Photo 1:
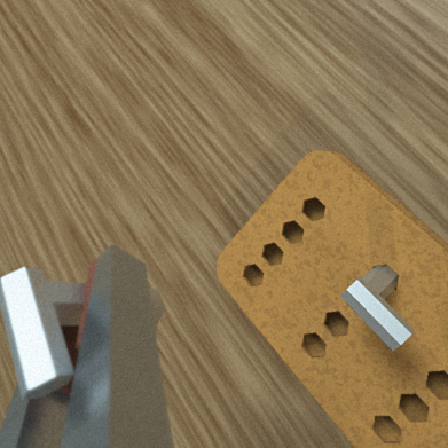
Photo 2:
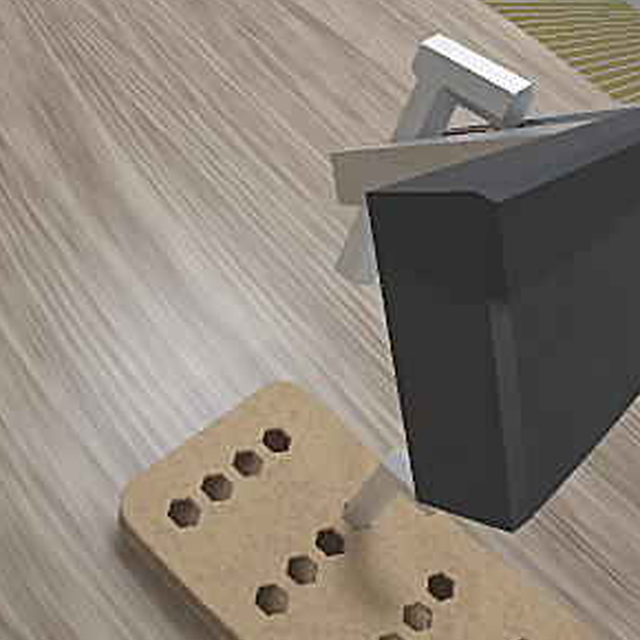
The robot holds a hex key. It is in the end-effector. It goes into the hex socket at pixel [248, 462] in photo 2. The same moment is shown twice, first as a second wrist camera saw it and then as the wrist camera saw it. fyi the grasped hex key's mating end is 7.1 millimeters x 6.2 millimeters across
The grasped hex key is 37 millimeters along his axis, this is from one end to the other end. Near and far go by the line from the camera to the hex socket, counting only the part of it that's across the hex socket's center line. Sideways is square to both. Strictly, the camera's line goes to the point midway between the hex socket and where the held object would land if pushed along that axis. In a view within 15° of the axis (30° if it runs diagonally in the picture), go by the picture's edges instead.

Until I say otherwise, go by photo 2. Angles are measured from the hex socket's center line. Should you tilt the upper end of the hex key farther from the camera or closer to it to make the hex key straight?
closer

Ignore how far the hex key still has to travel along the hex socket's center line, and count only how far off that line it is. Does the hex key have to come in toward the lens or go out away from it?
out

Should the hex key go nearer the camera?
No

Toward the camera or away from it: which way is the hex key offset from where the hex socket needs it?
Toward

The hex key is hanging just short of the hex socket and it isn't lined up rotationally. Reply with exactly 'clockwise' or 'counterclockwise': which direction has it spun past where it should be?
clockwise
